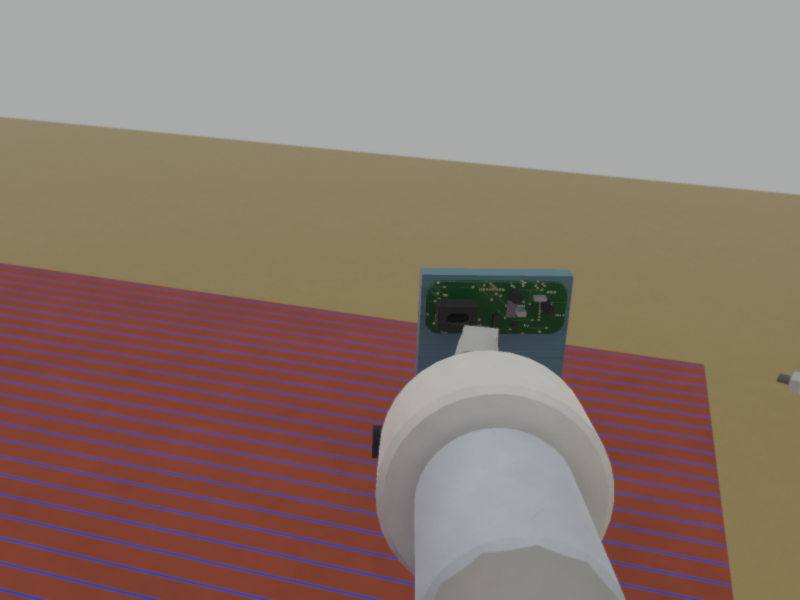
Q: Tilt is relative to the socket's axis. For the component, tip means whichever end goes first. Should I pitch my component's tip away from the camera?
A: No.
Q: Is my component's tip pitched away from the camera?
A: Yes.
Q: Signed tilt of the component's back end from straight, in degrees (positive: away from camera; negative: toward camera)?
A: -7°
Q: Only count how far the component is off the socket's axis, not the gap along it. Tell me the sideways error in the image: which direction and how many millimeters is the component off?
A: Right, 11.2 mm
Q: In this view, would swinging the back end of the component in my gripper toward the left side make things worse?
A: Yes
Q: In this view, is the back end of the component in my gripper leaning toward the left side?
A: Yes
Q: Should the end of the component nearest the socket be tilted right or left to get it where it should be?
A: left
